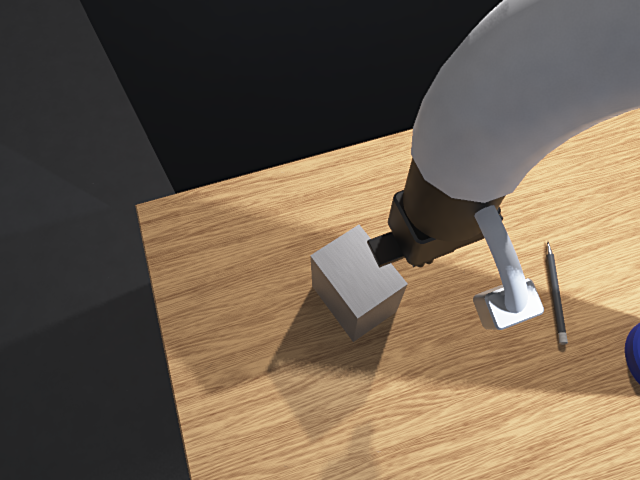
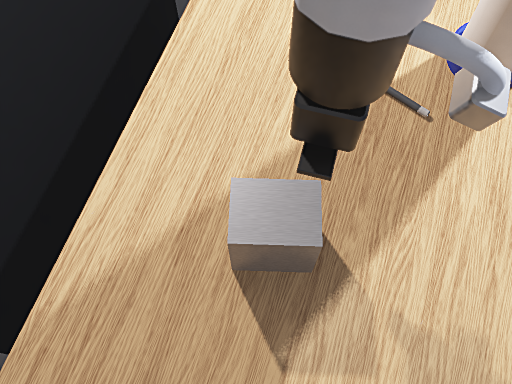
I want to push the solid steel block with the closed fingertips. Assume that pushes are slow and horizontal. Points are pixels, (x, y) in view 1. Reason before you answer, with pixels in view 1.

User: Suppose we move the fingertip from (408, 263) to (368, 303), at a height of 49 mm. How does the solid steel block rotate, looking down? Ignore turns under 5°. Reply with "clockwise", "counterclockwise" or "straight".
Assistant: Center of mass: (356, 285)
Looking along the push, its line passes 23 mm left of the center of mass.
Pushing on the left turns it clockwise.
Answer: clockwise
